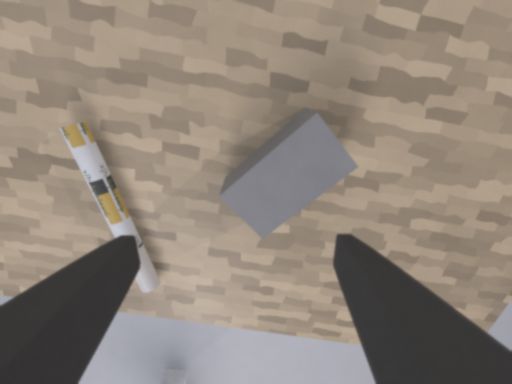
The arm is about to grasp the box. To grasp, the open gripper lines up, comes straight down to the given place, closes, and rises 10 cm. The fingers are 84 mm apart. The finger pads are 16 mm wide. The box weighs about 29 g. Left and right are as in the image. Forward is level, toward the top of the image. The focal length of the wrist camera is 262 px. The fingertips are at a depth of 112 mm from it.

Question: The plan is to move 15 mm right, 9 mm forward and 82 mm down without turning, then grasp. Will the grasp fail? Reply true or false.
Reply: true

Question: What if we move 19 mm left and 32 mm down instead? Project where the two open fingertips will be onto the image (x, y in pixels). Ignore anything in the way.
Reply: [128, 215] and [283, 213]

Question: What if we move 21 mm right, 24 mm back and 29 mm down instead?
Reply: [203, 255] and [352, 254]
